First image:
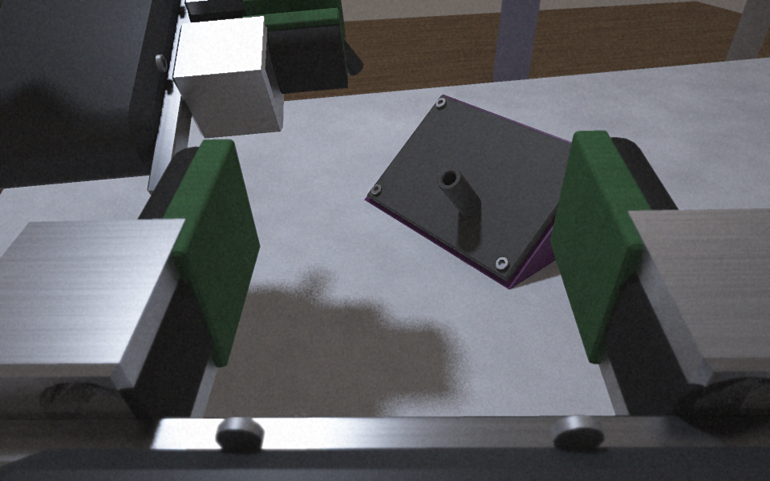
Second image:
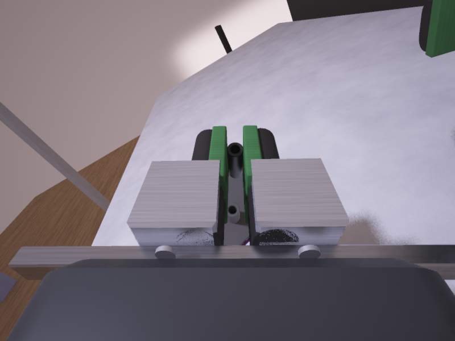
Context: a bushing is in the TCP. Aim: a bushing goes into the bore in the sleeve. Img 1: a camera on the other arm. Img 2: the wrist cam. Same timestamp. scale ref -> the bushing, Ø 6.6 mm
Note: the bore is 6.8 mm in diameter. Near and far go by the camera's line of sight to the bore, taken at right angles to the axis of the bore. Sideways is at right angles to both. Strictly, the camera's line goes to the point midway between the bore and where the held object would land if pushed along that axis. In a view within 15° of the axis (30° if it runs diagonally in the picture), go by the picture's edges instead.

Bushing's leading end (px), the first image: (355, 68)
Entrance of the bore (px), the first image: (448, 178)
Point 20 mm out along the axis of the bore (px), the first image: (431, 155)
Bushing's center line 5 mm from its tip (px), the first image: (347, 58)
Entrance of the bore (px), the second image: (232, 209)
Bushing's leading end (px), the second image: (235, 172)
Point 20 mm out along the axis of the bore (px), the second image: (232, 203)
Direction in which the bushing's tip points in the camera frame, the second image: [0.04, 0.39, 0.92]
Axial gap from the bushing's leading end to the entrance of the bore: 82.8 mm
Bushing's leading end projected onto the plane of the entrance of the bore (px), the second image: (236, 211)
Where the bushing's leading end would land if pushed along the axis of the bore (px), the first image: (447, 183)

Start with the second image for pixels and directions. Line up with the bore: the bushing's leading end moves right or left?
Left

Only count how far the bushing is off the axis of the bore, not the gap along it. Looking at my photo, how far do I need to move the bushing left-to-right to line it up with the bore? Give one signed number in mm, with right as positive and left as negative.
-2.7 mm

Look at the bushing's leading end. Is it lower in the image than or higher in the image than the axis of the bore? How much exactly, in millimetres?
1.1 mm lower

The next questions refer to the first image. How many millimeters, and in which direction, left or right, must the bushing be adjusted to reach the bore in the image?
2.0 mm, right

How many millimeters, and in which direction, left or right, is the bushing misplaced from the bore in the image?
2.0 mm, left
